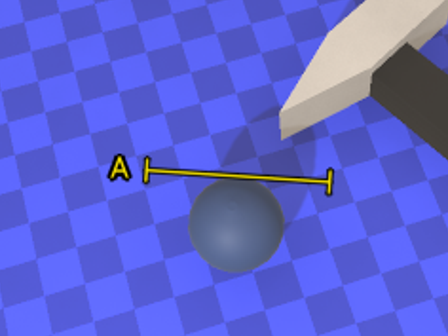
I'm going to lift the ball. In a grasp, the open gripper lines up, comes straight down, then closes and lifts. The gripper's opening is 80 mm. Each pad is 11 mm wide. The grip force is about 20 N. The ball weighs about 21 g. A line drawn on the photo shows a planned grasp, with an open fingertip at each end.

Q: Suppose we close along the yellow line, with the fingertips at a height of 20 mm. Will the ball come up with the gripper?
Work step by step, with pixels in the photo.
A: Open fingertips: (146, 170) and (329, 182)
Way in: clear.
The fingers overlap it by 11 mm from their tips.
They only catch its edge, so the first finger pushes it aside.
Answer: No
